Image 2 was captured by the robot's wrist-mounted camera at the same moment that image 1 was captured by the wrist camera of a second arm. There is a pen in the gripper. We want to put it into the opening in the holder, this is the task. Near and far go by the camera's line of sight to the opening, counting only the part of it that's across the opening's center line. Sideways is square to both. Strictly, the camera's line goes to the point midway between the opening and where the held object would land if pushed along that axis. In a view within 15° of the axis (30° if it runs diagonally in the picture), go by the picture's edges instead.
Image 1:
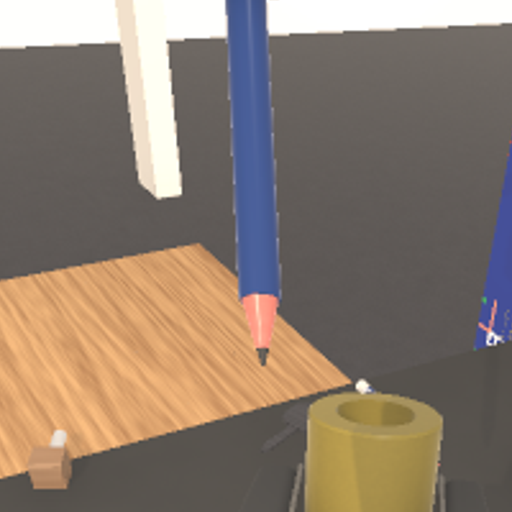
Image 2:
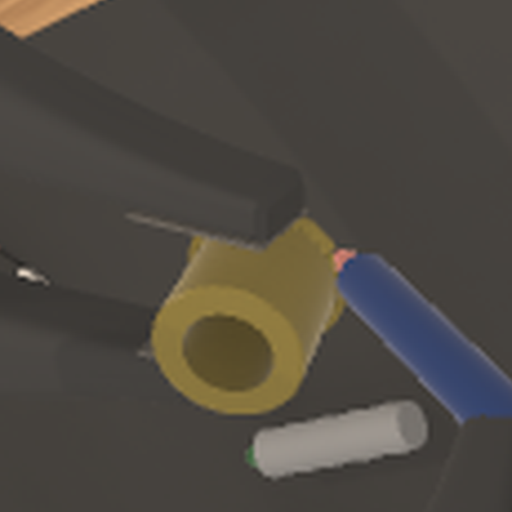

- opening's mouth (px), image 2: (228, 354)

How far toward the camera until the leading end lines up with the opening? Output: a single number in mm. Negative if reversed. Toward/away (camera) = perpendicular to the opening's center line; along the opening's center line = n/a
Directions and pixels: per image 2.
-23.5

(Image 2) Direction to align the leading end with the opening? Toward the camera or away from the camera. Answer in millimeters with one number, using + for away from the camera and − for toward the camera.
23.5
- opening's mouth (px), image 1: (376, 412)
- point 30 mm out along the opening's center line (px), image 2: (163, 477)
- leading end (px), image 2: (334, 250)
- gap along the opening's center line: 1.7 mm

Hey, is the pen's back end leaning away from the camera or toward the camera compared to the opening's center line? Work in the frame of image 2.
toward

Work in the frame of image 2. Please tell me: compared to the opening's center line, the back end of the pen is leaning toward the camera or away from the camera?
toward

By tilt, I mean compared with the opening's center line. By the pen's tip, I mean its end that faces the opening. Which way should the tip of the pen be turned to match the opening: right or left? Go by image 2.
Right
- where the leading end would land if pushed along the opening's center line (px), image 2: (337, 244)
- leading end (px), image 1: (263, 365)
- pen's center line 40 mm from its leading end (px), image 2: (455, 371)
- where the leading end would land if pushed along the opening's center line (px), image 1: (263, 375)
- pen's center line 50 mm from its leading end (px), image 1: (249, 80)
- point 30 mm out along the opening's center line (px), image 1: (392, 203)

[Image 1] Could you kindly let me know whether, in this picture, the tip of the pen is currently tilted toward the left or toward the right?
The tip is tilted toward the right.

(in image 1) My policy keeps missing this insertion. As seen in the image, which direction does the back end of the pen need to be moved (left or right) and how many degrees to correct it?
Right, 5 degrees
